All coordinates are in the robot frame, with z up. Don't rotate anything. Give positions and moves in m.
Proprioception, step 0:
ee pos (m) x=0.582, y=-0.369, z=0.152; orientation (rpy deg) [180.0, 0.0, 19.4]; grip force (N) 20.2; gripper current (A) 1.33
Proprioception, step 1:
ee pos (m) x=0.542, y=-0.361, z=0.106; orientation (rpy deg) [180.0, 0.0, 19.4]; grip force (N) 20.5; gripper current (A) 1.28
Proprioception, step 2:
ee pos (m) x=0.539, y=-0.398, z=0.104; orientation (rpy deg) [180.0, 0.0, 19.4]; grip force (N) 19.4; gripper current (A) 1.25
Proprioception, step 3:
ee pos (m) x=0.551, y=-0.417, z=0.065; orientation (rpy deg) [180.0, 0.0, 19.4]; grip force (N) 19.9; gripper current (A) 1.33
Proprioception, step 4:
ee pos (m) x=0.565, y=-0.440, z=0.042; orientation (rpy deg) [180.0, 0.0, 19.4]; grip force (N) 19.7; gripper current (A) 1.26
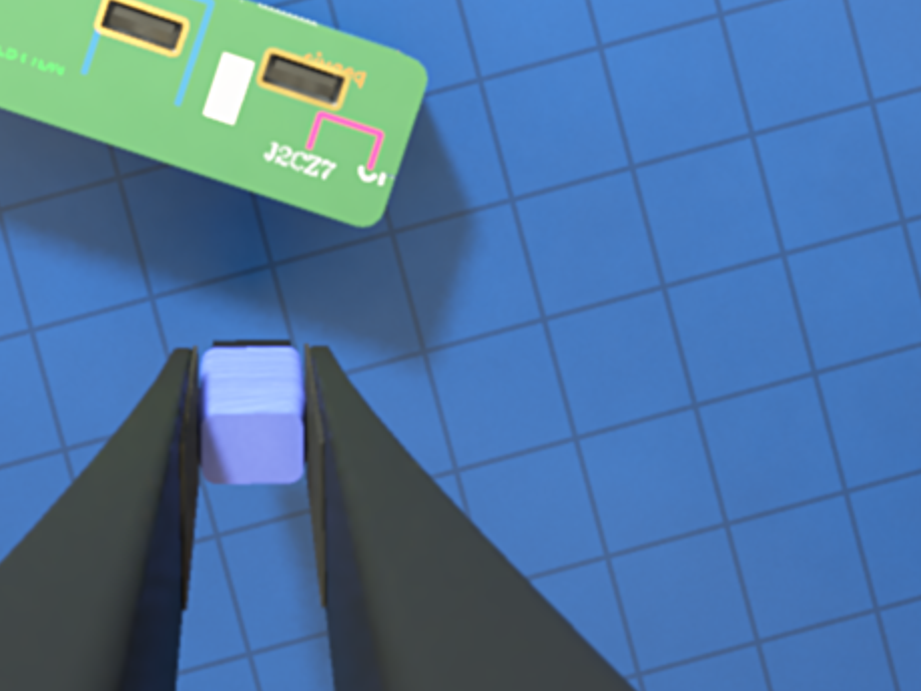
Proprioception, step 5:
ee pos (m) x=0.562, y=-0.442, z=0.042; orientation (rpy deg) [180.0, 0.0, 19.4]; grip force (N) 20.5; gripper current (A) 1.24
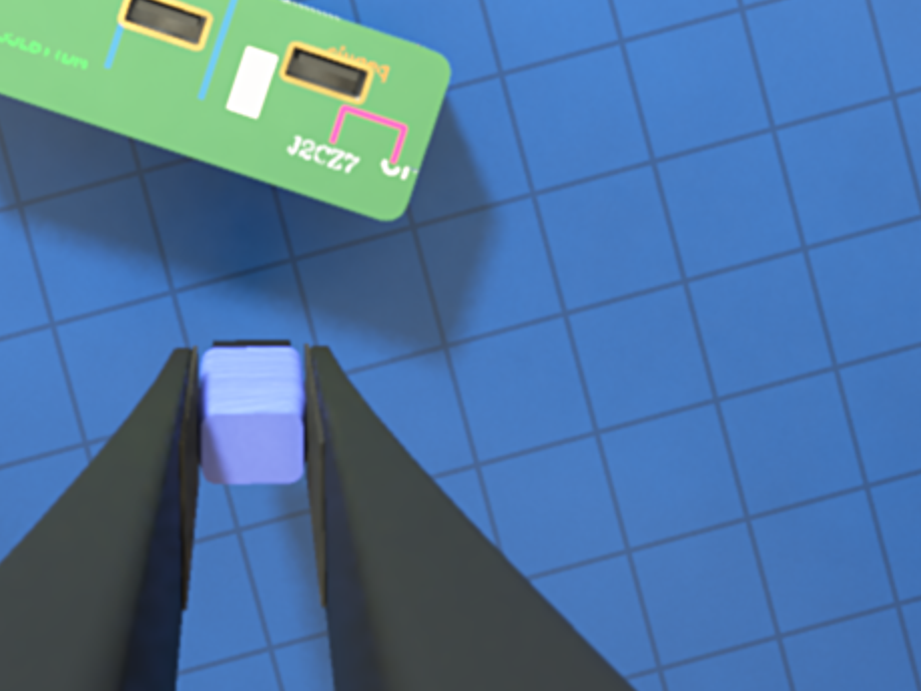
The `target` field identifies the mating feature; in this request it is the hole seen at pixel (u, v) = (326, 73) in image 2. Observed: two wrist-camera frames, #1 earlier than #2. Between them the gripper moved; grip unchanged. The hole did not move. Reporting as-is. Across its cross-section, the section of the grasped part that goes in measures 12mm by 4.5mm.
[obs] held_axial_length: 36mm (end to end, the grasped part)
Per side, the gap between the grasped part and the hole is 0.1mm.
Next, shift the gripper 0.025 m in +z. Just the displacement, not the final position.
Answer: x=0.000, y=0.000, z=0.025
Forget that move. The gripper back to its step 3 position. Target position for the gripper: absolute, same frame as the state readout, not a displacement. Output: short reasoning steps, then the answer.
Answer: Now at x=0.562, y=-0.442, z=0.042
Move by x=-0.011, y=0.025, z=0.023
x: 0.562 - 0.011 = 0.551
y: -0.442 + 0.025 = -0.417
z: 0.042 + 0.023 = 0.065
Final answer: x=0.551, y=-0.417, z=0.065
